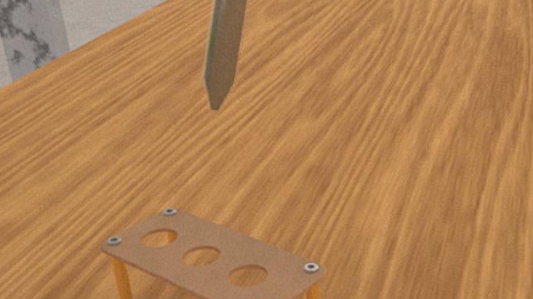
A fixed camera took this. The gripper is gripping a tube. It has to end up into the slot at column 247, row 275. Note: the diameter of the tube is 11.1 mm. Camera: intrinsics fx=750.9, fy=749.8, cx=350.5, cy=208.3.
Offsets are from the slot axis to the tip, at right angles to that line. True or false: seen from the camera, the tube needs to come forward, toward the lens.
True
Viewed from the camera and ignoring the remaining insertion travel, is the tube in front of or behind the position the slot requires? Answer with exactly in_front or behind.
behind
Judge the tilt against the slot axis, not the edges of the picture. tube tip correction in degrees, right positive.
15
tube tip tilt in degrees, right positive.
-15
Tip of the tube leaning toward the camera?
Yes
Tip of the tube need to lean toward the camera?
No
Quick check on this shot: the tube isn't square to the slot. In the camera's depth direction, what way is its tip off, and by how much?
Toward the camera, 3°
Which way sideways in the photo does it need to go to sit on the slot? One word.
right
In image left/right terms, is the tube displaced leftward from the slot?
Yes
